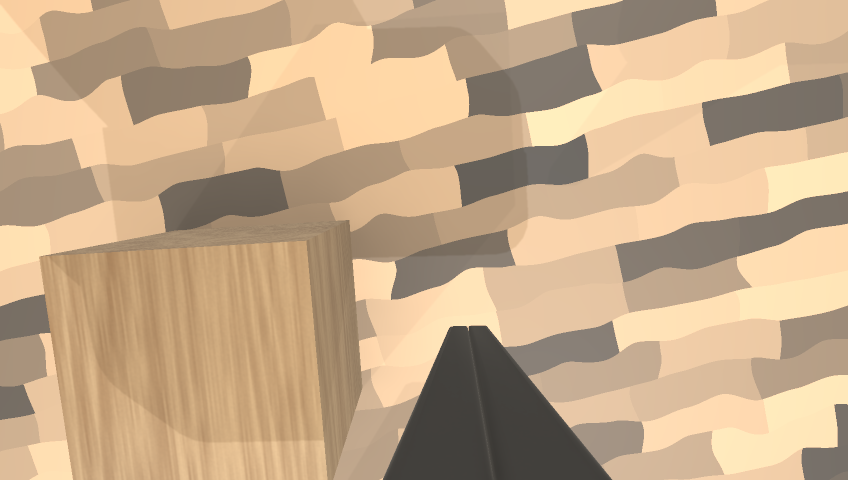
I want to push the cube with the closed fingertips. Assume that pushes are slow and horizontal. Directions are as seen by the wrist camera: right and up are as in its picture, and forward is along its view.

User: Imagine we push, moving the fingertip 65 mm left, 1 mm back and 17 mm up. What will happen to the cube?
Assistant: It slides, and turns counterclockwise by about 25° (seen from above).
